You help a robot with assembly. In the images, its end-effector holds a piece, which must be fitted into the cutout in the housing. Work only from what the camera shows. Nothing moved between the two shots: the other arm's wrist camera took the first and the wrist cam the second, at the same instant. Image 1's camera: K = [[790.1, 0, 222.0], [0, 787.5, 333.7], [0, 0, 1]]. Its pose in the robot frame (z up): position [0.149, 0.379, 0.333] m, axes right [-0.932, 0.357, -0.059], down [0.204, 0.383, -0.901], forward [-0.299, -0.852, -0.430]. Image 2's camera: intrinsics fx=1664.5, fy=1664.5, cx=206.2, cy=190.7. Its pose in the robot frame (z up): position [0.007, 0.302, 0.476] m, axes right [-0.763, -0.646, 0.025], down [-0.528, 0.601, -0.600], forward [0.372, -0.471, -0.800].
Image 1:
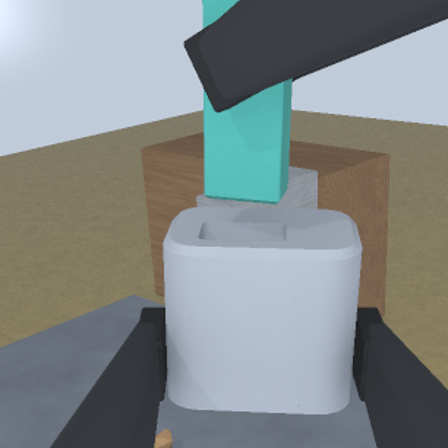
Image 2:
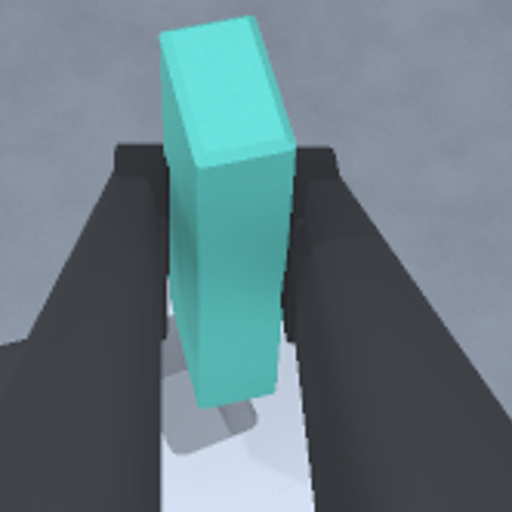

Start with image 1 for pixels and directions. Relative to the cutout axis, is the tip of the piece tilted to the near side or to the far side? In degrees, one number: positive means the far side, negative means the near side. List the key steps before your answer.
Tip at (246, 195)
20 mm back along its center line: (247, 111)
If it were straight, that would be at (247, 111)
The difference has a component of 0.8 px to the near side
At about 0.83 px/mm, that's 0.8 / 0.83 = 1.0 mm
Its rear end leans asin(1.0 / 20) = 3° that way, so its tip points to the far side
Answer: 3
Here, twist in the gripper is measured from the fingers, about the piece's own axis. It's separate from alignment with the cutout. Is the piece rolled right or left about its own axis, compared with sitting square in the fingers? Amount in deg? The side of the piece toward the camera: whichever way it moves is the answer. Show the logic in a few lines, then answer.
Across its tip, its midline runs from (213, 192) to (280, 198)
Square in the fingers, that would run from (216, 190) to (277, 201)
So it's rolled about 13° right
Answer: Right, 13°
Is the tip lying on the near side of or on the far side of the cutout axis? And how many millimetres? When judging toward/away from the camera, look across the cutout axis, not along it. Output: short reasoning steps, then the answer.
Image 1: tip at (246, 195), cutout at (243, 231)
Image 2: tip at (221, 345), cutout at (188, 379)
Let g be the gap along the axis, d the offset away from image 1's camera, and s the offset to the right in image 1
s ≈ 0.7 mm
In image 1 it looks 8.6 mm out along the axis: 0.95 g + 0.33 d = 8.6
In image 2 it looks 4.2 mm across the axis (right is positive): 0.86 d + 0.5 s = 4.2
Solving: g = 7.5 mm, d = 4.5 mm
Answer: Far side, 4.5 mm
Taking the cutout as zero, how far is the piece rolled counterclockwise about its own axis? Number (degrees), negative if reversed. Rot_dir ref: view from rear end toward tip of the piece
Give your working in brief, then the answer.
Across its tip, its midline runs from (213, 192) to (280, 198)
Matched to the cutout, that would run from (212, 194) to (281, 196)
So it's rolled about 11° clockwise
Answer: -11
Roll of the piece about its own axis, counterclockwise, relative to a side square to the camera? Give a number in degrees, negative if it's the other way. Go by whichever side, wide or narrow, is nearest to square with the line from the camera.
-13
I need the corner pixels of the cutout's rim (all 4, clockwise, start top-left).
(202, 221), (286, 223), (286, 241), (197, 239)
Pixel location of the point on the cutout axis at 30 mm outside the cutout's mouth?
(244, 103)
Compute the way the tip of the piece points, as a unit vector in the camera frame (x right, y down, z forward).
[0.00, 0.87, 0.49]
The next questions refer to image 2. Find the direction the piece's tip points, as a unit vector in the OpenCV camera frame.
[0.00, 0.53, 0.85]
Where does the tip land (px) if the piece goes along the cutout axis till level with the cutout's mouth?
(219, 371)
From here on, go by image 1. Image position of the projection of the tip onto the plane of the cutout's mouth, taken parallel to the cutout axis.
(246, 225)
